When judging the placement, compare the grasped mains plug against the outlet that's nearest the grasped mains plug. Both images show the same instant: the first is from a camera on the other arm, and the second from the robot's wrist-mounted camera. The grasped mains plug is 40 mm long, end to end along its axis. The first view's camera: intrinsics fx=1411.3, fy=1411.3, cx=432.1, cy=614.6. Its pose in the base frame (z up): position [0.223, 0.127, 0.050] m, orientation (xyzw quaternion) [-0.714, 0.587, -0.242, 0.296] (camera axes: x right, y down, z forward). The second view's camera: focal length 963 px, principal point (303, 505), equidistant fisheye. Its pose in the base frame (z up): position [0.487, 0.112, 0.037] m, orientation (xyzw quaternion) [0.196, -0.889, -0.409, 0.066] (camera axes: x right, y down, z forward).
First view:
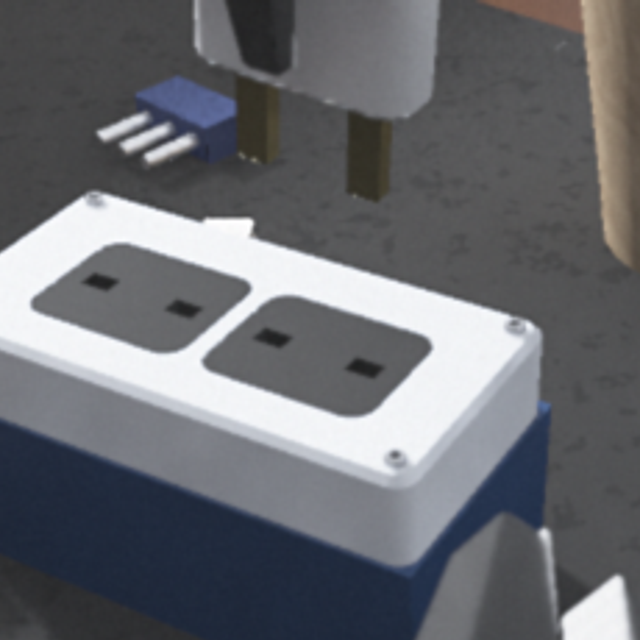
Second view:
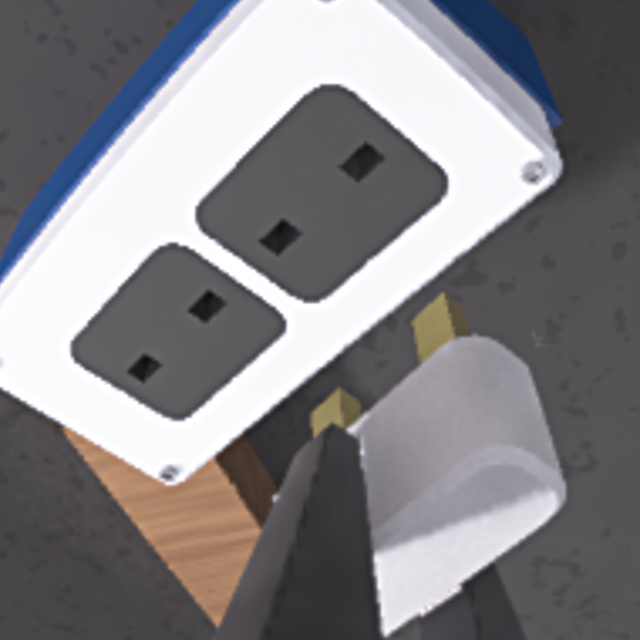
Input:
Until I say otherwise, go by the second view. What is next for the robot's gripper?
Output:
Swing the grasped mains plug's back end 3.8° to the left and 3.6° further from the camera, pivoting on its leading end. Shift the grasped mains plug 10.7 mm to the left. Then slide it straight in.
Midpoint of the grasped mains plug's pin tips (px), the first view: (312, 175)
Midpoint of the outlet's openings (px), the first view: (318, 352)
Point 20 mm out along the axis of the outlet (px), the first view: (312, 265)
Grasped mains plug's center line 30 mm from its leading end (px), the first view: (314, 6)
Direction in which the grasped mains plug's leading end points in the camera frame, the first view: [-0.07, 0.67, 0.74]
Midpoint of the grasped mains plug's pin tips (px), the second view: (384, 359)
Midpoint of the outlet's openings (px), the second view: (320, 200)
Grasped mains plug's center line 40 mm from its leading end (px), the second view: (413, 568)
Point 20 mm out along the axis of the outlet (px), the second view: (316, 262)
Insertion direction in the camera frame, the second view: [0.04, -0.75, 0.66]
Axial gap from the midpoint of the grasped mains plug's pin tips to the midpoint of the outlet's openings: 44.2 mm
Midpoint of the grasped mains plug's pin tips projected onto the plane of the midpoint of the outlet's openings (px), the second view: (379, 203)
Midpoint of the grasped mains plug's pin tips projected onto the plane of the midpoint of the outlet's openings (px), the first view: (326, 383)
